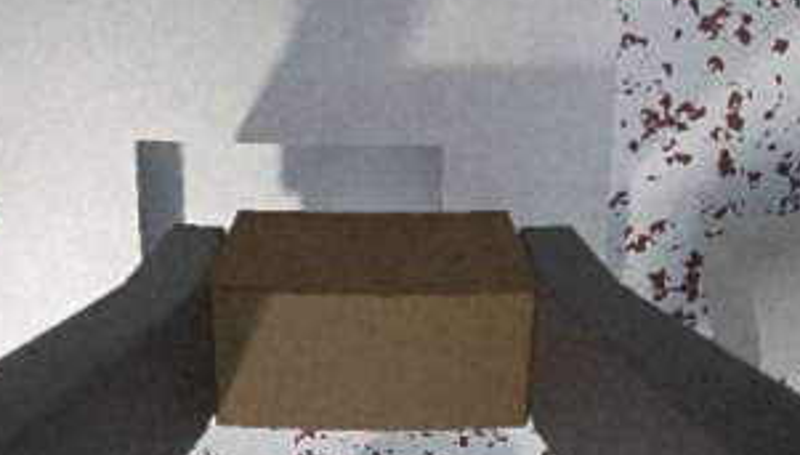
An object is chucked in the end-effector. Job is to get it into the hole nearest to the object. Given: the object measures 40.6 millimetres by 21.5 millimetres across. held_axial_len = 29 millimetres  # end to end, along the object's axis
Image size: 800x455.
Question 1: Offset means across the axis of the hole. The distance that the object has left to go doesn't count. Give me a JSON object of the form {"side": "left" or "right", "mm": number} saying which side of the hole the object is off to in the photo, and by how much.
{"side": "right", "mm": 14}
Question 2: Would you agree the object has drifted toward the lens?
No
